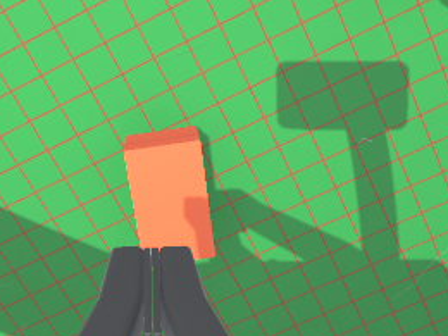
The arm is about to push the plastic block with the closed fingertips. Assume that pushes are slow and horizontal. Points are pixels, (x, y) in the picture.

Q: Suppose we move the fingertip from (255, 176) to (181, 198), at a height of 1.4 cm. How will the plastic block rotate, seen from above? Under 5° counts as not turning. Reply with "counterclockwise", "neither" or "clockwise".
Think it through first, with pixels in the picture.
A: In the picture, it goes mostly left.
The center of mass is at (170, 195). Projected to the push's height, it's at (170, 200).
The push's line passes through the center of mass.
Pushing left, through the center of mass, slides it with almost no turn.
Answer: neither
